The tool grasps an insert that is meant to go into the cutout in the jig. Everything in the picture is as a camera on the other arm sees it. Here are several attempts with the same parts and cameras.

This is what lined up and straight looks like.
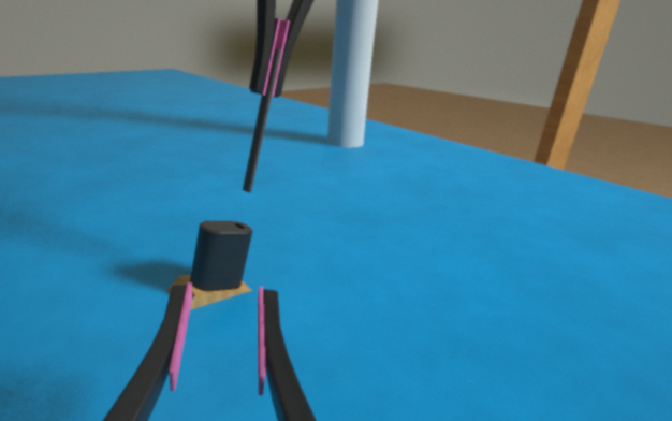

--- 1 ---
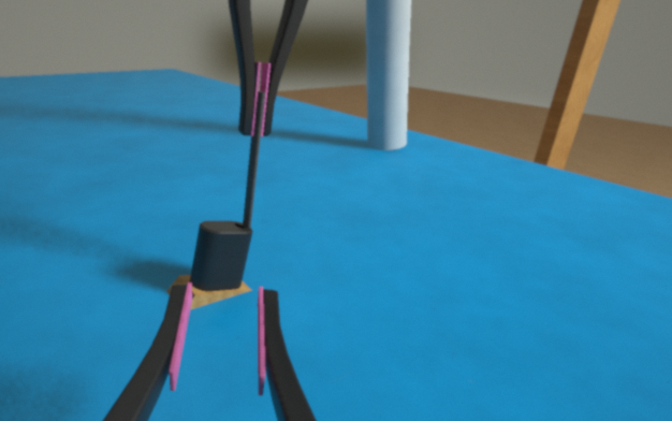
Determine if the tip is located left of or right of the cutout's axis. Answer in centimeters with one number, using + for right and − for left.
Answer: 0.43
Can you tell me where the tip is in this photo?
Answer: (246, 225)
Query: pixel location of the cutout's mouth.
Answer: (239, 225)

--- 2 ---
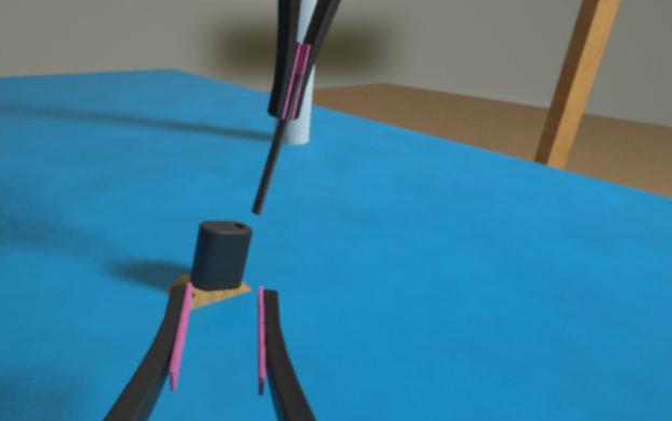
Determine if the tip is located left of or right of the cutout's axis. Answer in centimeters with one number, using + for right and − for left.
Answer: 0.78
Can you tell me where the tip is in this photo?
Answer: (255, 213)
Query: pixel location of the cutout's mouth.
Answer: (239, 225)

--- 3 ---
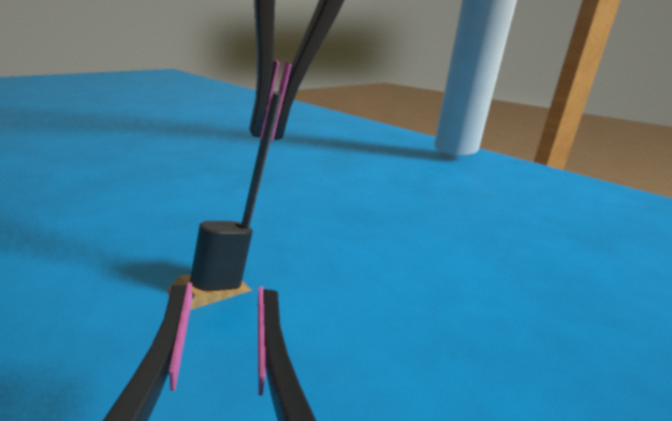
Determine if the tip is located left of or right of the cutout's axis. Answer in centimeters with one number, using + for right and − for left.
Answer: 0.34
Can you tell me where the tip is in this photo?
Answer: (245, 225)
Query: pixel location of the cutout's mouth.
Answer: (239, 225)

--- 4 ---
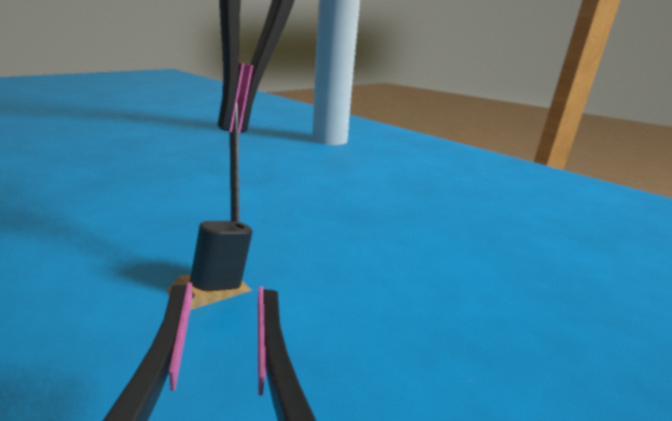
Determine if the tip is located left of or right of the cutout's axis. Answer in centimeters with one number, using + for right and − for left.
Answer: -0.32
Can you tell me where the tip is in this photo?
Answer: (235, 221)
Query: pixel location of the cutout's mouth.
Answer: (239, 225)

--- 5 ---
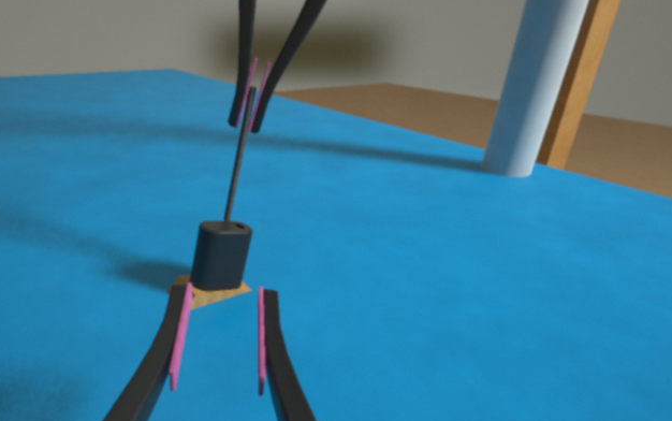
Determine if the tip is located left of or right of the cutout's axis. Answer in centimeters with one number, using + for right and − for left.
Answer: -0.84
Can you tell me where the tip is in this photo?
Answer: (226, 218)
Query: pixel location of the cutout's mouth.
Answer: (239, 225)

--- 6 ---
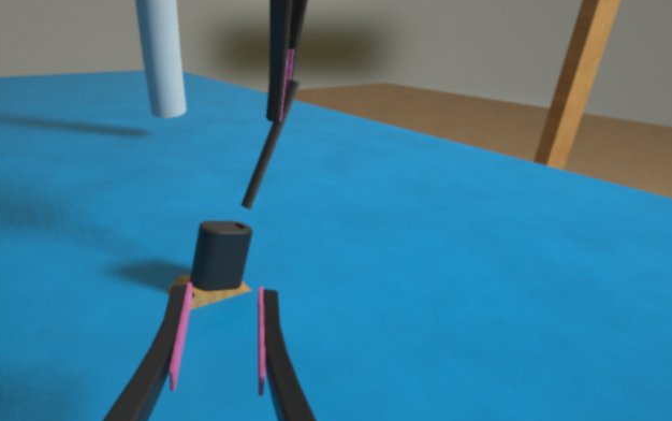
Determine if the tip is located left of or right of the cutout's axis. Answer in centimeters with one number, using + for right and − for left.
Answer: 0.14
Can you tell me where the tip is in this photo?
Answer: (245, 207)
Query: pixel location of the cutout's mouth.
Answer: (239, 225)
